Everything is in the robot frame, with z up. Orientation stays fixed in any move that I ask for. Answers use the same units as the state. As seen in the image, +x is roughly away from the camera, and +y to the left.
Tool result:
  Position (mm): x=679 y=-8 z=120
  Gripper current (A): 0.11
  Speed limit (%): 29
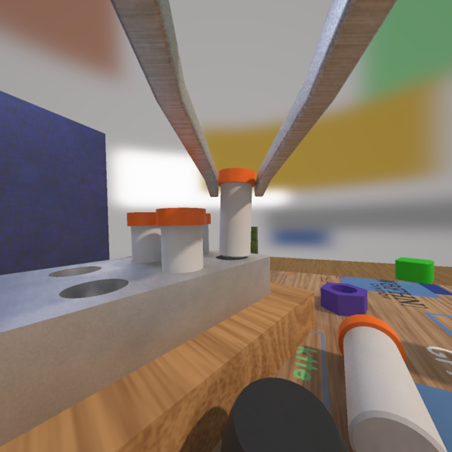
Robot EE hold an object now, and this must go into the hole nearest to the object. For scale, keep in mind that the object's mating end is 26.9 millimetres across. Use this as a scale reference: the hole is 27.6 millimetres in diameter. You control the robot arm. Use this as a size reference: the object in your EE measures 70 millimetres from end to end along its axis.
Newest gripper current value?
0.11 A
